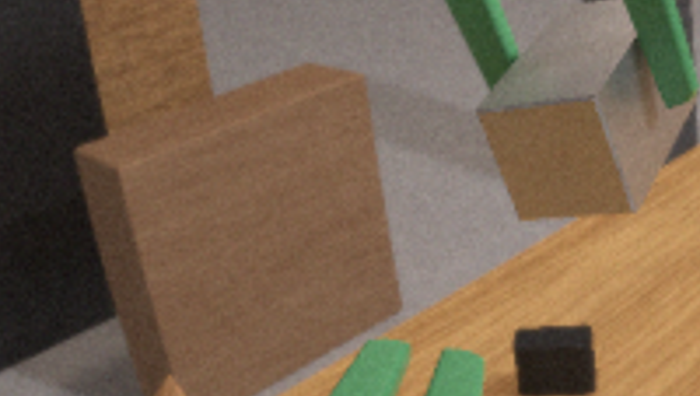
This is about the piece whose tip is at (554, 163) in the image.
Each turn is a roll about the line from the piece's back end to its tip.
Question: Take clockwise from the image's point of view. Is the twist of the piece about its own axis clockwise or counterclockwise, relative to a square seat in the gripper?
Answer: clockwise
